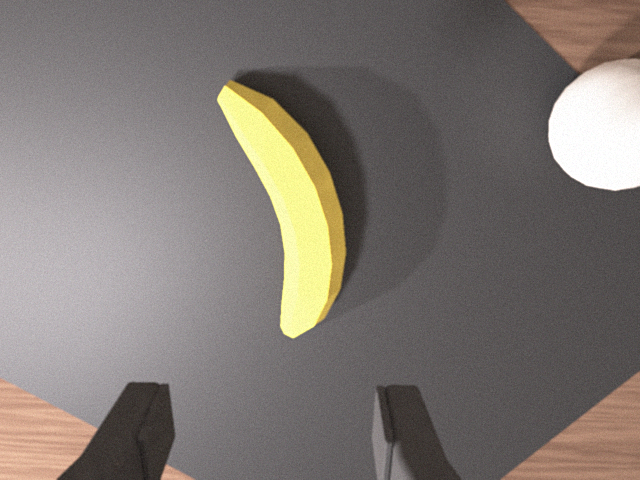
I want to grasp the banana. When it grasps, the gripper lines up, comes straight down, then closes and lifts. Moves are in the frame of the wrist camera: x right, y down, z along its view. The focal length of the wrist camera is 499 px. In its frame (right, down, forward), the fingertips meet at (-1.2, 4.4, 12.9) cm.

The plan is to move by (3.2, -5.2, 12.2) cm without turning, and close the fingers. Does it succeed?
No

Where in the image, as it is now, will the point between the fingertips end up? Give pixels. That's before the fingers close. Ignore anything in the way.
(360, 224)

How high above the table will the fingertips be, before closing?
0.1 cm

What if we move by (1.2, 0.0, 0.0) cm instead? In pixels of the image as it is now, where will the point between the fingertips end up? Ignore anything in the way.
(319, 410)
